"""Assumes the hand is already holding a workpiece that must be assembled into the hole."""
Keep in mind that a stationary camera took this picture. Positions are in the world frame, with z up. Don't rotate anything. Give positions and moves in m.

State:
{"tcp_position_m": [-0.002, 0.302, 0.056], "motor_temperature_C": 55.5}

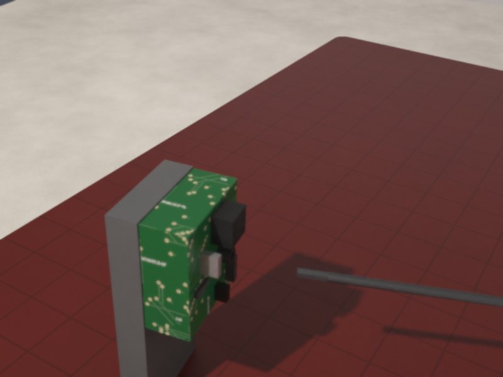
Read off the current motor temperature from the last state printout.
55.5 C

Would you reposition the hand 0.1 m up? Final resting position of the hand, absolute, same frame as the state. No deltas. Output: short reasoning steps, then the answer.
Now at [-0.002, 0.302, 0.056]
Move by [0.000, 0.000, 0.100]
x: -0.002 + 0.000 = -0.002
y: 0.302 + 0.000 = 0.302
z: 0.056 + 0.100 = 0.156
Answer: [-0.002, 0.302, 0.156]
